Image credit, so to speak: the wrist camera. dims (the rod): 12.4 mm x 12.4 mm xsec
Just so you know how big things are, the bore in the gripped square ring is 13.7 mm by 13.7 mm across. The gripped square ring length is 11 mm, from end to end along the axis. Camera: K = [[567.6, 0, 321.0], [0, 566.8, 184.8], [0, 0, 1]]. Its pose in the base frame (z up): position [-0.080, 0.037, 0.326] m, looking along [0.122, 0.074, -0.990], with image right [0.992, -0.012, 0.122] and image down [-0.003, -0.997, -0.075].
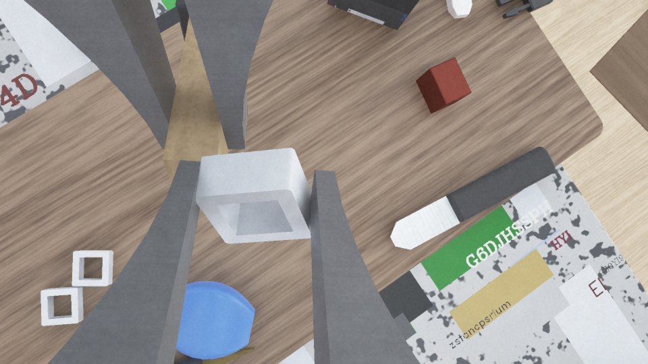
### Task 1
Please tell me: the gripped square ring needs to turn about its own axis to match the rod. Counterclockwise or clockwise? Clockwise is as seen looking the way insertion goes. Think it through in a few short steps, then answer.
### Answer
Across its leading end, its midline runs from (216, 182) to (304, 174)
Matched to the rod, that would run from (214, 176) to (306, 179)
So it's rolled about 12° counterclockwise
Final answer: Clockwise
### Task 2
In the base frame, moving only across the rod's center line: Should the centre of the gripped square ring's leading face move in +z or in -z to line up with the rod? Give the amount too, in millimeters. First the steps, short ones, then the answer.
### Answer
Move right ≈ -15.2 mm, along [0.99, -0.11, -0.05]
Move away from the camera ≈ 5.9 mm, along [-0.10, -0.47, -0.88]
z: -15.2 × -0.05 + 5.9 × -0.88 = -4.4 mm
Final answer: -z, 4.4 mm
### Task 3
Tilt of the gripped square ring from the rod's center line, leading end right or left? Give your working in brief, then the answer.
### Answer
Leading end at (260, 178)
10 mm back along its center line: (256, 215)
If it were straight, that would be at (257, 215)
The difference has a component of 1.6 px left
At about 4.54 px/mm, that's 1.6 / 4.54 = 0.4 mm
Its rear end leans asin(0.4 / 10) = 2° that way, so its leading end points right
Final answer: Right
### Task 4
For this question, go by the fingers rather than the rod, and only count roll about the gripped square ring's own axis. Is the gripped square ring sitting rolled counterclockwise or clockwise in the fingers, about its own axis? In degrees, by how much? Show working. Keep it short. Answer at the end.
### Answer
Across its leading end, its midline runs from (216, 182) to (304, 174)
Square in the fingers, that would run from (214, 173) to (305, 182)
So it's rolled about 19° counterclockwise
Final answer: Counterclockwise, 19°
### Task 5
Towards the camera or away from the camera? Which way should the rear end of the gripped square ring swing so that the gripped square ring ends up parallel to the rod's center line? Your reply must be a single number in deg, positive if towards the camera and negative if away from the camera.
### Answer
0
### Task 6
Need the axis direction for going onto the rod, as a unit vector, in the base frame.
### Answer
[0.07, 0.88, -0.48]
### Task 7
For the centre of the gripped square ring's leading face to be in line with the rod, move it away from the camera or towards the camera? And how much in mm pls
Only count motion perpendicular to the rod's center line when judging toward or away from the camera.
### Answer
Away, 5.9 mm
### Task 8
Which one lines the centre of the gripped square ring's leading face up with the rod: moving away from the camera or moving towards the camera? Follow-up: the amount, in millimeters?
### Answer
Away, 5.9 mm
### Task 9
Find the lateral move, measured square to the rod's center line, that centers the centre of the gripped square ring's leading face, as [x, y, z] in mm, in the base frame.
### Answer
[-15.6, -1.2, -4.4]
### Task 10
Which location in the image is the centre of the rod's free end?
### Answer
(194, 175)
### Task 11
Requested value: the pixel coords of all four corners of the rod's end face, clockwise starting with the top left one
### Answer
(162, 159), (217, 160), (224, 189), (173, 189)
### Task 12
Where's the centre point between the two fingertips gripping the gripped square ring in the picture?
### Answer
(257, 182)
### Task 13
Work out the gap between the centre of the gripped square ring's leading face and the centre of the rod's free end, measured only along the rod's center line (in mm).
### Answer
2.8 mm
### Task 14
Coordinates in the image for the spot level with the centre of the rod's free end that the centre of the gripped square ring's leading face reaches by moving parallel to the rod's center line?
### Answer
(260, 168)
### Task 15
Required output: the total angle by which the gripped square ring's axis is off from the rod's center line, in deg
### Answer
2°
